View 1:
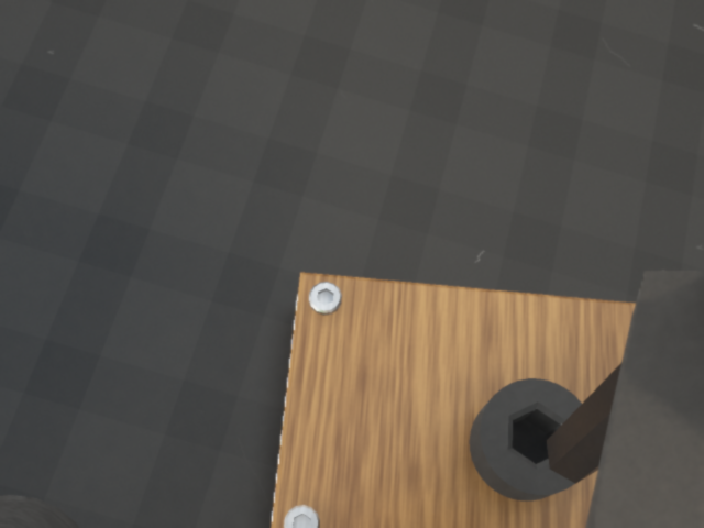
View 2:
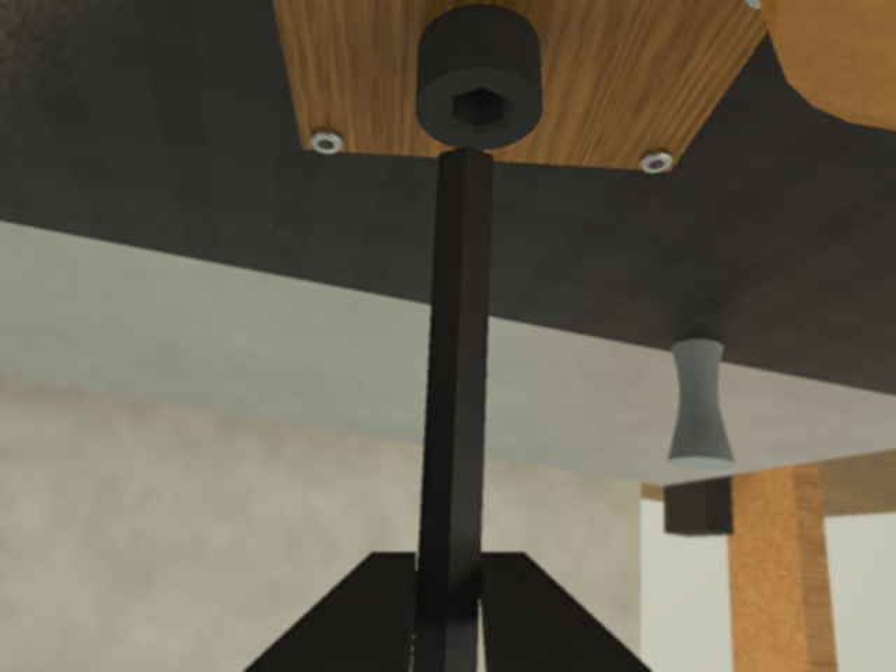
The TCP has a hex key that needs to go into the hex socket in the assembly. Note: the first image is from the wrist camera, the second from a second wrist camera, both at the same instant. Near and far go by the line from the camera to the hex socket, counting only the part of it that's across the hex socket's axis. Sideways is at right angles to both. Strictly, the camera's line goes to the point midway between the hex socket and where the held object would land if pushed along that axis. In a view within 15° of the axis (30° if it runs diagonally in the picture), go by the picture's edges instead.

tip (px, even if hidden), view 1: (571, 455)
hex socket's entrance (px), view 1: (537, 435)
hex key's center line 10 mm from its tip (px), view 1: (590, 438)
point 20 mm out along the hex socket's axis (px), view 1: (568, 414)
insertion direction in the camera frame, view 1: [-0.03, 0.35, 0.94]
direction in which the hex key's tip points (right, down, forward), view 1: [-0.06, 0.45, 0.89]
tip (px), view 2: (466, 159)
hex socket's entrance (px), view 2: (478, 112)
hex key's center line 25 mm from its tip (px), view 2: (458, 327)
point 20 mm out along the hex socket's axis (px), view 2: (479, 224)
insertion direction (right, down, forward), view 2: [0.01, -0.94, 0.34]
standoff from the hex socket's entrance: 12.4 mm
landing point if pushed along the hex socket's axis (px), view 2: (466, 89)
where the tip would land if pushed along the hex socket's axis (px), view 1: (552, 465)
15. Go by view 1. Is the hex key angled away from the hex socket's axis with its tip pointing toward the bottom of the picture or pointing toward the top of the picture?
down
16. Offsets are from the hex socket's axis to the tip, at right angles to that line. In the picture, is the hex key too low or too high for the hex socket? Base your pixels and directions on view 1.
It's too low in the picture.
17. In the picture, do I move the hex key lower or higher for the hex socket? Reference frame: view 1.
Move it higher in the picture.
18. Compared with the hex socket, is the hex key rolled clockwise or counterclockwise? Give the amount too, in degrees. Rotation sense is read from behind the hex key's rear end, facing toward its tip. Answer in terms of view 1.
5 degrees counterclockwise
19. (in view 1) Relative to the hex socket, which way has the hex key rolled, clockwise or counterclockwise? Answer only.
counterclockwise
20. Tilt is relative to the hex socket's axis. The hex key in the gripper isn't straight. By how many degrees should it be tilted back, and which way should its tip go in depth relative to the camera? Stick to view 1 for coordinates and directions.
5°, tip away from the camera
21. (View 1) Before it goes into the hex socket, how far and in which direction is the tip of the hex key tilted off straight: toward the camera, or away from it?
5° toward the camera
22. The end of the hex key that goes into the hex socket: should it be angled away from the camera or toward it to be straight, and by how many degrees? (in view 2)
Away from the camera, 7°
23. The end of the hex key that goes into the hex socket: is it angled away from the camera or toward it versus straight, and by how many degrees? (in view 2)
Toward the camera, 7°
